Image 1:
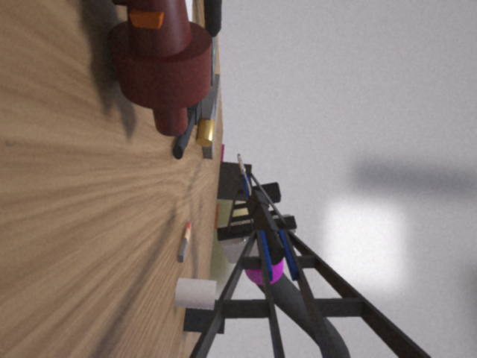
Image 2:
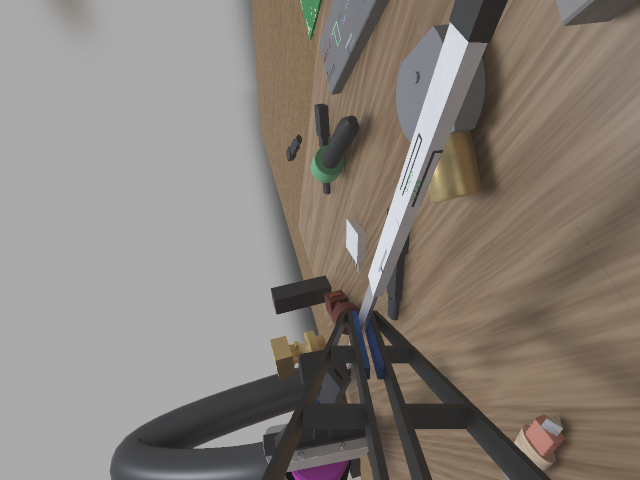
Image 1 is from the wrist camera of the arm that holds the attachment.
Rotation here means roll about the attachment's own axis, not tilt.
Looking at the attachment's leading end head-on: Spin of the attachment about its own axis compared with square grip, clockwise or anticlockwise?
Anticlockwise
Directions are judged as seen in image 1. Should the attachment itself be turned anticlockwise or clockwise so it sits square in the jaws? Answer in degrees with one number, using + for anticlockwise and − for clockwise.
+29
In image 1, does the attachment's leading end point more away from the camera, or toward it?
Away
